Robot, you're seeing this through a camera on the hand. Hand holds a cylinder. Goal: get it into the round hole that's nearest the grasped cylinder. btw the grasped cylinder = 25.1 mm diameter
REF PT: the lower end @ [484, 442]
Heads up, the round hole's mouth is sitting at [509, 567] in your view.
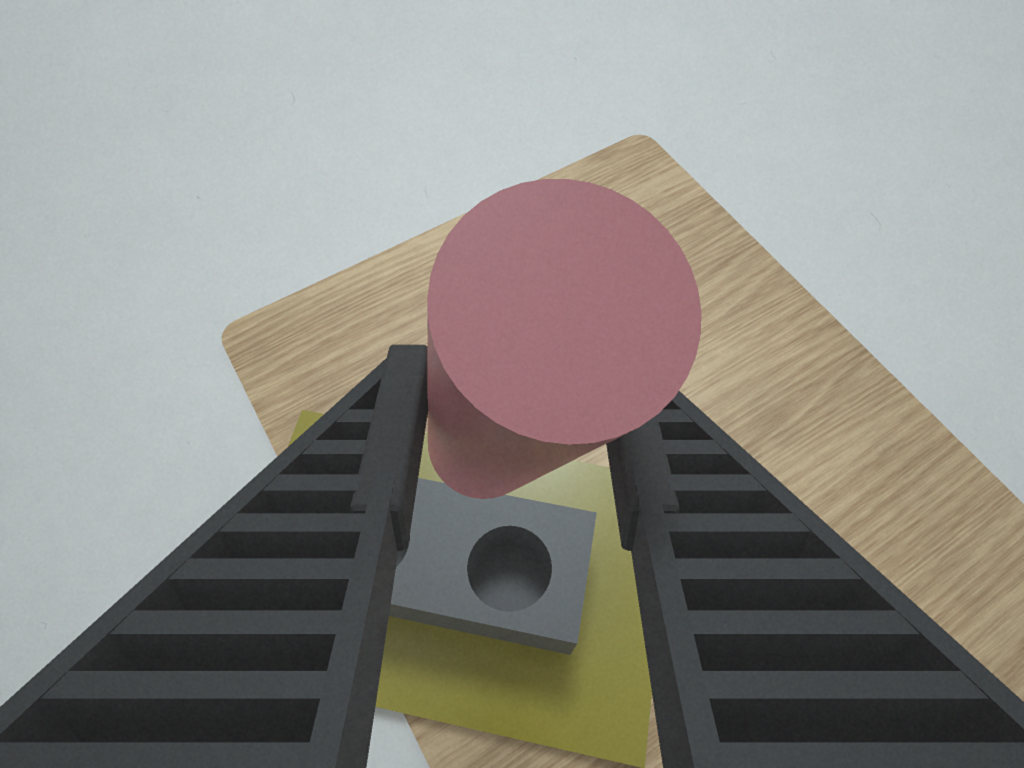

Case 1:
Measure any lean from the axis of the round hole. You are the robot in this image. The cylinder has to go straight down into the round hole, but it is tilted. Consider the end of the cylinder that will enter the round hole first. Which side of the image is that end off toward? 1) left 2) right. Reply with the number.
1
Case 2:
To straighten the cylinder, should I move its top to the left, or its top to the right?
Top to the left
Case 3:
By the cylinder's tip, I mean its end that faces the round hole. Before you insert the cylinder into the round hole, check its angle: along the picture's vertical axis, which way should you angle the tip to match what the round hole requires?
Down
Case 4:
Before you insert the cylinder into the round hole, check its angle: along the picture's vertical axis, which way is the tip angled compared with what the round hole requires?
Up
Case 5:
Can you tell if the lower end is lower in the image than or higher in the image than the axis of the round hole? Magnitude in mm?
6.3 mm higher
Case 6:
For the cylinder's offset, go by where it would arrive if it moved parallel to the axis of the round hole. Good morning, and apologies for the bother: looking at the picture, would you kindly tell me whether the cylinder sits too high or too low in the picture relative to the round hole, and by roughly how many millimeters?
Too high, by 6.3 mm
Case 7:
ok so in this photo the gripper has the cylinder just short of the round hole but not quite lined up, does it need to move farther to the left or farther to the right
farther to the right
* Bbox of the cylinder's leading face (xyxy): [427, 387, 539, 498]
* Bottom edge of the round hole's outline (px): [509, 611]
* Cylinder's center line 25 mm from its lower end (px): [494, 424]
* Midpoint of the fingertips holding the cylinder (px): [514, 364]
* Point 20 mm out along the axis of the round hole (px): [509, 552]
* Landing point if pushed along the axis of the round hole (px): [494, 549]
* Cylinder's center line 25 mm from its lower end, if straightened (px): [478, 390]
